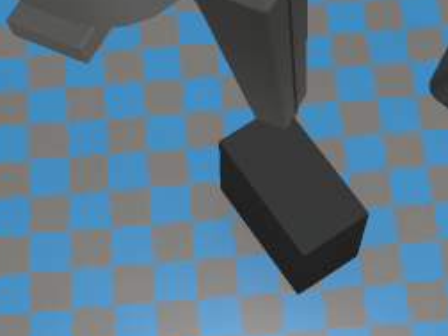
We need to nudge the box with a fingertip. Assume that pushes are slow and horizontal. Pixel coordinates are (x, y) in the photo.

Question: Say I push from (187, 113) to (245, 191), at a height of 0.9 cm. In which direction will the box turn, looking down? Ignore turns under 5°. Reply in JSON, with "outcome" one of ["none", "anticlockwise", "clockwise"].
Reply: {"outcome": "anticlockwise"}
